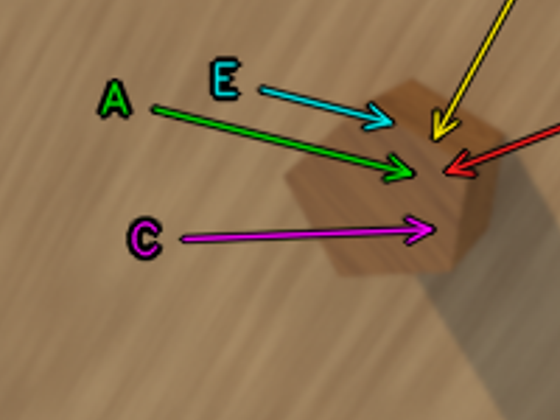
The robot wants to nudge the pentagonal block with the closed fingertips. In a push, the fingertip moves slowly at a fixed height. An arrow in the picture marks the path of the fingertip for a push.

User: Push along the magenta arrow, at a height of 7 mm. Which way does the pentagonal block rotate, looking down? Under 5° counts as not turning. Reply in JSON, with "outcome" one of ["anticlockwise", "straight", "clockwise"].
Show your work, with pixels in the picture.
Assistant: The push goes from (183, 239) to (430, 229).
In the picture, it goes mostly right.
The center of mass is at (405, 181). Projected to the push's height, it's at (418, 171).
The push's line passes below the center of mass.
Pushing right, below the center of mass, turns it counterclockwise.
Answer: {"outcome": "anticlockwise"}
